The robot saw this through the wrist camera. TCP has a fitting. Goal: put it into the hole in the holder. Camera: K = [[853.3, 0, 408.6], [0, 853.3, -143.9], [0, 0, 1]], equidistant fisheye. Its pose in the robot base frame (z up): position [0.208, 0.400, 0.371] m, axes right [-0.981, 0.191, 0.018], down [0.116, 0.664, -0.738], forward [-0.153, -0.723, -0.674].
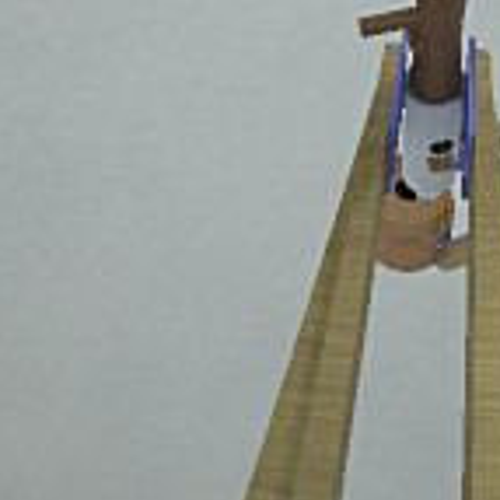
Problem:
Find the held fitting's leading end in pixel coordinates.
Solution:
[427, 188]

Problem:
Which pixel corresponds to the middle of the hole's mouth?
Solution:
[409, 188]

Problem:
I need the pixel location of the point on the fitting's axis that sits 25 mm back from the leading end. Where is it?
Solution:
[432, 118]

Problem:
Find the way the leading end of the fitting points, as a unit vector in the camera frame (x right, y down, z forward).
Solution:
[-0.01, 0.74, 0.67]

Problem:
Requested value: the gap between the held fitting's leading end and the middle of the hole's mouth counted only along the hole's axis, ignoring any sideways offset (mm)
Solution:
14.2

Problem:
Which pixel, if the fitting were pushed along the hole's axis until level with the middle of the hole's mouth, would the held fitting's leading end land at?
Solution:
[425, 220]

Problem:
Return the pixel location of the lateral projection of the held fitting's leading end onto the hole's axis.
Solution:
[410, 155]

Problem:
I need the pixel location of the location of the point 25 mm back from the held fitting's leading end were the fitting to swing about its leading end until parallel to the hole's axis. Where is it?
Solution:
[432, 118]

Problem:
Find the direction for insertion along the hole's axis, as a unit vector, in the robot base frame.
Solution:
[0.00, 0.01, -1.00]

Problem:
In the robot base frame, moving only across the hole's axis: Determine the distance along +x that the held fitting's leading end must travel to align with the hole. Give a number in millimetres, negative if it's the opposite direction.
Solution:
1.6

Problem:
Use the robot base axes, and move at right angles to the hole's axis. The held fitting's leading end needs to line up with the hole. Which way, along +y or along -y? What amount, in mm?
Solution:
7.3 mm -y

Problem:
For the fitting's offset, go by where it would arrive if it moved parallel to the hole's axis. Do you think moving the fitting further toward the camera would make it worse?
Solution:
Yes

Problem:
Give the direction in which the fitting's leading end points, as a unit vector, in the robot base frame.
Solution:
[0.00, 0.01, -1.00]

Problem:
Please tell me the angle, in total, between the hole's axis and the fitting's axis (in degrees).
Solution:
0.0
